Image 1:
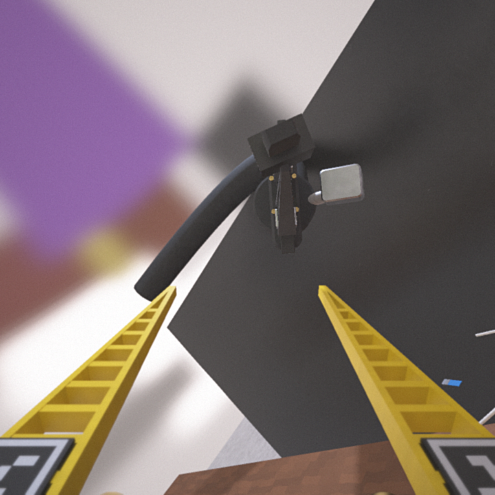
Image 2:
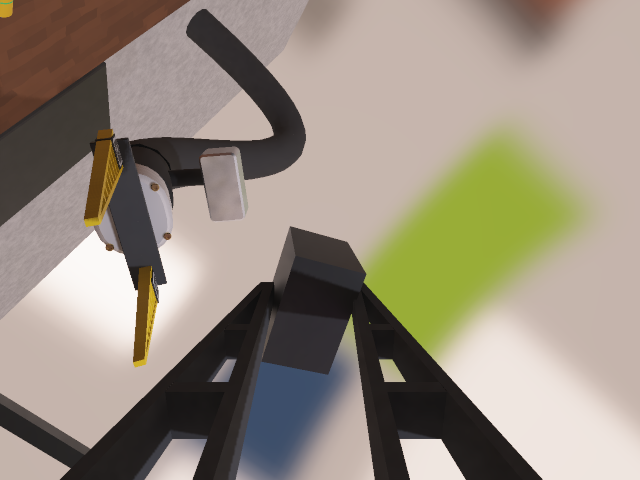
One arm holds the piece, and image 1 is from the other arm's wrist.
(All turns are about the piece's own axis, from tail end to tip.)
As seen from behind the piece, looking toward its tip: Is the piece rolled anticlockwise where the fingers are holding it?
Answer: No

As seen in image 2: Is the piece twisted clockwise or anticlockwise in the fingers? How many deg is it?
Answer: 18° clockwise

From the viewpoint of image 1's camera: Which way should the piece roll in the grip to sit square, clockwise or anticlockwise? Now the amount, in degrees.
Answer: 18° clockwise
